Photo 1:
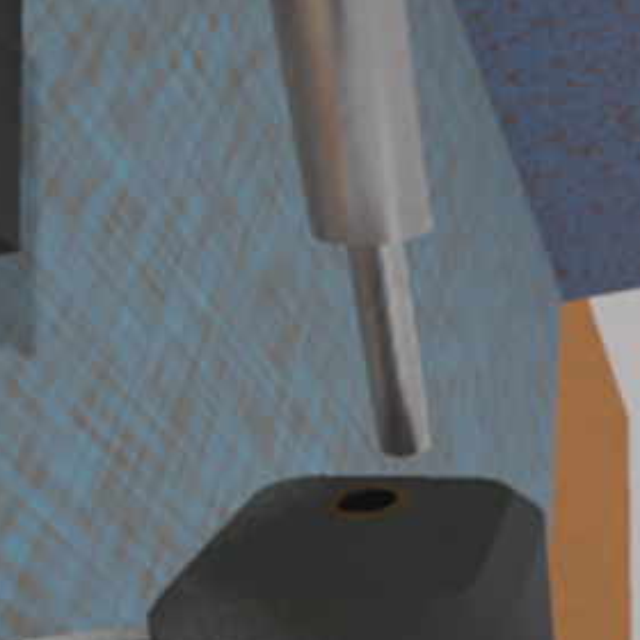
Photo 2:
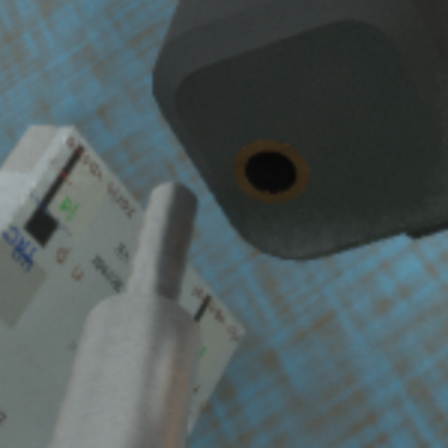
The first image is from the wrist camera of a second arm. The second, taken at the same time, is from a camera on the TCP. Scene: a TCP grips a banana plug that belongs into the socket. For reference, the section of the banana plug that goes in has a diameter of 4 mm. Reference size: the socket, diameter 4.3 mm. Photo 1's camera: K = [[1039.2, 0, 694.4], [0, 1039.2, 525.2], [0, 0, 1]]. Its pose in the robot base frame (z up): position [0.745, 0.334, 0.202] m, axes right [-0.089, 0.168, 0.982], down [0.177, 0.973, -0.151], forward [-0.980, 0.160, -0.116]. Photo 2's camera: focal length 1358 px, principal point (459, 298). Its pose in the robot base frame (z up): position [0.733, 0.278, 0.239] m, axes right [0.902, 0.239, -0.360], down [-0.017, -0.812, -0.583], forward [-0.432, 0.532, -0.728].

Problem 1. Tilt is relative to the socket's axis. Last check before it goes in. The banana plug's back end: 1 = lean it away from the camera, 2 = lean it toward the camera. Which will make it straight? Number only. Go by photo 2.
1

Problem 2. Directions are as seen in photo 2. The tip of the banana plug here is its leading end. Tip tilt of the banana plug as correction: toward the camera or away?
As correction, the tip should be tilted 4° toward the camera.

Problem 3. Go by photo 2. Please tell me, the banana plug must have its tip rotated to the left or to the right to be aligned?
To the right.

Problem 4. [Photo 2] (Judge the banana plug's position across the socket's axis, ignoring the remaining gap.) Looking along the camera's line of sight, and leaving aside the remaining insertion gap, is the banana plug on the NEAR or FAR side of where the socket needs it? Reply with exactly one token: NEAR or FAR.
FAR

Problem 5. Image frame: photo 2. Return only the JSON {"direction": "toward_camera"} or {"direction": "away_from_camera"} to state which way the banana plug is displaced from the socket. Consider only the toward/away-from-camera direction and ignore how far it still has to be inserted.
{"direction": "away_from_camera"}
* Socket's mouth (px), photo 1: (367, 500)
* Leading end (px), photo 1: (405, 451)
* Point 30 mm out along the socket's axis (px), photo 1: (294, 52)
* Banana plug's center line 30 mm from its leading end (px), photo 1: (344, 44)
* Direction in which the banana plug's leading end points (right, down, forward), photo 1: [-0.02, 0.85, 0.53]
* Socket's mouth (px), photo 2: (271, 172)
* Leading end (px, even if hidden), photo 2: (174, 199)
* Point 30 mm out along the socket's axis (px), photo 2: (209, 442)
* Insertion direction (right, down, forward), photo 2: [0.03, -0.65, 0.76]
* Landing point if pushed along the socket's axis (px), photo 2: (175, 197)
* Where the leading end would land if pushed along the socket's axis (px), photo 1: (405, 454)

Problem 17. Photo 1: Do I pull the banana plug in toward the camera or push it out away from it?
Pull it in toward the camera, 7.8 mm.

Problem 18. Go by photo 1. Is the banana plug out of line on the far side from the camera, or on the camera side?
On the far side from the camera, 7.8 mm.

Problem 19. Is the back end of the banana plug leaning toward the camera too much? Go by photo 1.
Yes

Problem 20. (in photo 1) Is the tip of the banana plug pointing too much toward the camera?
No
